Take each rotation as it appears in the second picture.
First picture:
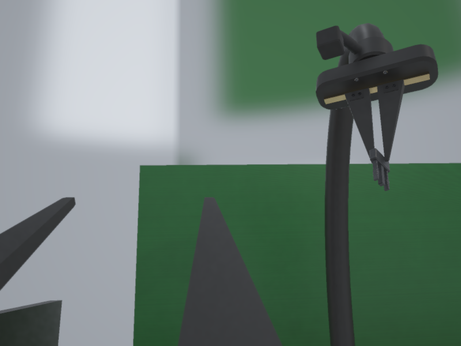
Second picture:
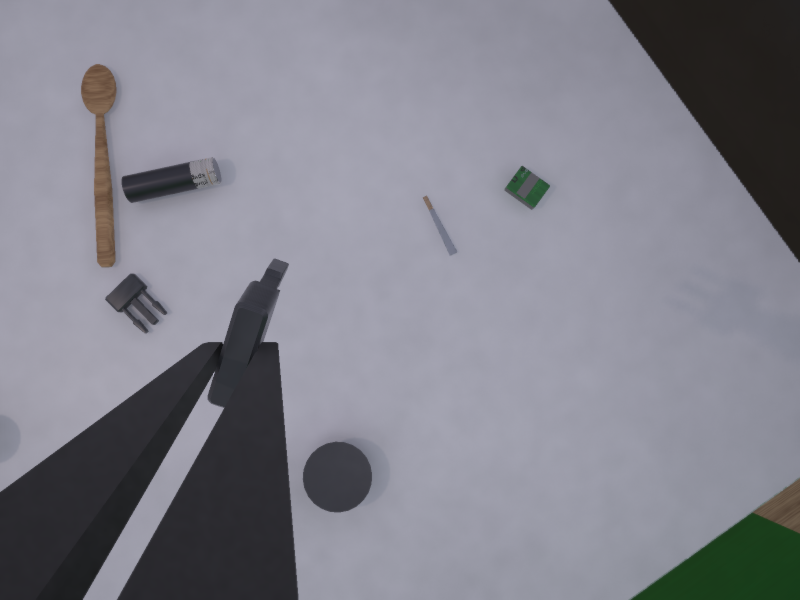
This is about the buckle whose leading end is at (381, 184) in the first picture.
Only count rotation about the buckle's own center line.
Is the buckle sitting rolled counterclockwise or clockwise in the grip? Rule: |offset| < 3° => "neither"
Clockwise
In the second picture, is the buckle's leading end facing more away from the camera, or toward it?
Away
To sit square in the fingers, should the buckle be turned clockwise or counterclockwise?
Counterclockwise
